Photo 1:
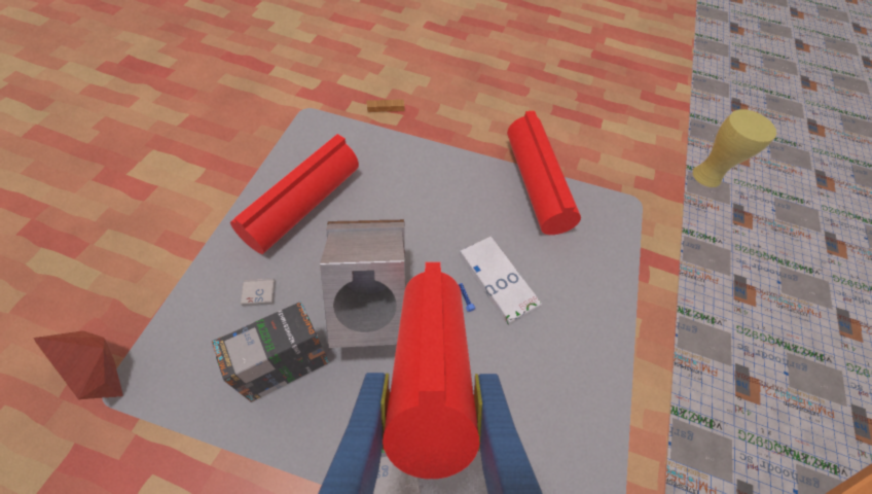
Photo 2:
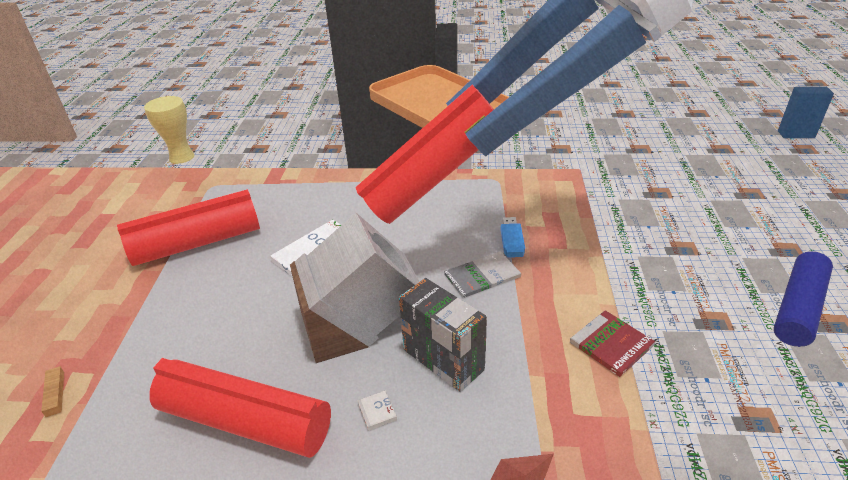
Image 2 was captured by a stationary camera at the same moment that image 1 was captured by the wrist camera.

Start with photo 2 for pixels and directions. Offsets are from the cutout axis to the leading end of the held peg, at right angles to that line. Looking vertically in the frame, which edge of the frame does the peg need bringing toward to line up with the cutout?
The bottom edge

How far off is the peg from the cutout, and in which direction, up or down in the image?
33.7 mm up

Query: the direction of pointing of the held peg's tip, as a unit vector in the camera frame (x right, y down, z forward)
[-0.75, 0.61, 0.26]

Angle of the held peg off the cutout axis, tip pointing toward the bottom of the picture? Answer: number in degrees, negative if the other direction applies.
-1

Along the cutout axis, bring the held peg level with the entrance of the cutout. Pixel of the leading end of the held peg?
(366, 214)

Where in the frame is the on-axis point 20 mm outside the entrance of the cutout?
(411, 235)

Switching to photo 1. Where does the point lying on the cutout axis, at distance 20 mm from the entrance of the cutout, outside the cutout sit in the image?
(363, 324)

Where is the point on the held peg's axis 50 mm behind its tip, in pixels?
(432, 343)

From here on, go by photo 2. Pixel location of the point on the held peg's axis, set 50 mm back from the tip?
(425, 164)

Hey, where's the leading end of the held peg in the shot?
(376, 206)

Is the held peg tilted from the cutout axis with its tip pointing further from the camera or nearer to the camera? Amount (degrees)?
further, 7 degrees

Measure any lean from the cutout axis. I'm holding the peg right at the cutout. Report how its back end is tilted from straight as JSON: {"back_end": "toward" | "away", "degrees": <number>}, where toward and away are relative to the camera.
{"back_end": "toward", "degrees": 7}

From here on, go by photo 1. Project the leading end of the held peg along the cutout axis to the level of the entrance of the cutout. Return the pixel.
(430, 288)

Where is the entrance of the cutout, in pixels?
(365, 306)

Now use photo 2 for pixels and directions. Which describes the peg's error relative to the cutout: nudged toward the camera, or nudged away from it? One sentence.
It's nudged away from the camera.

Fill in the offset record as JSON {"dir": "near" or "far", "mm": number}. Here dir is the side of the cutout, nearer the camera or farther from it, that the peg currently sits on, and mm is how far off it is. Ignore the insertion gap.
{"dir": "far", "mm": 25.5}

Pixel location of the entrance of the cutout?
(391, 253)

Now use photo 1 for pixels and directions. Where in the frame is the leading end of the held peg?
(432, 296)

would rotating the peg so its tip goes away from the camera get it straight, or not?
no

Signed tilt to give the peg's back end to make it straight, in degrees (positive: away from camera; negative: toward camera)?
+4°
